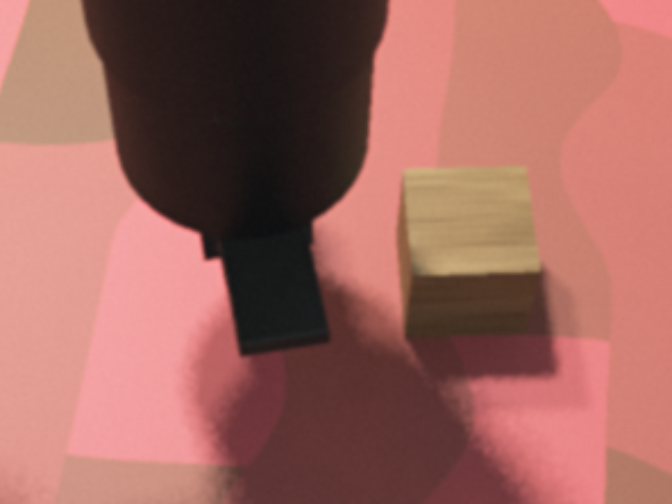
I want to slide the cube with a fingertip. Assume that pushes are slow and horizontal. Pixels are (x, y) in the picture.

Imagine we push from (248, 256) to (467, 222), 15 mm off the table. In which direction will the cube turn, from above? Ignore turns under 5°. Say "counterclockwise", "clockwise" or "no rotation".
clockwise

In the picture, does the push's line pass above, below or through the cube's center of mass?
Above it

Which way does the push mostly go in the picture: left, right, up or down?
right
